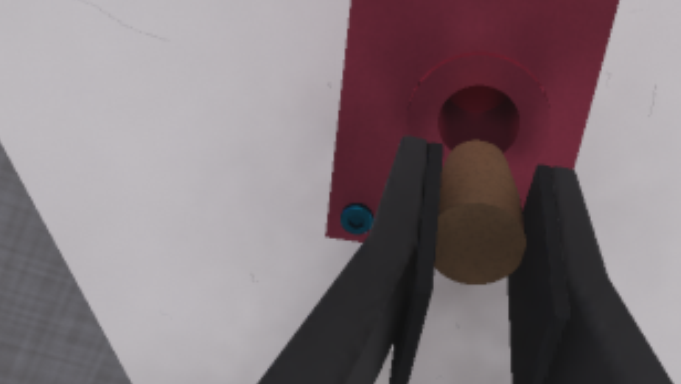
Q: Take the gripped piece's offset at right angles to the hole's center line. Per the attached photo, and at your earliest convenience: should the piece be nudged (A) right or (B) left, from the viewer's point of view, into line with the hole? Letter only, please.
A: A
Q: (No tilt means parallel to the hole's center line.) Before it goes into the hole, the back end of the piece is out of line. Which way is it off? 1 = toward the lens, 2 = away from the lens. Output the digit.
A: 2
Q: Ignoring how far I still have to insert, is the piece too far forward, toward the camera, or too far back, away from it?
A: It's too far back.
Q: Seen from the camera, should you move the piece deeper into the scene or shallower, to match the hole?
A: Shallower
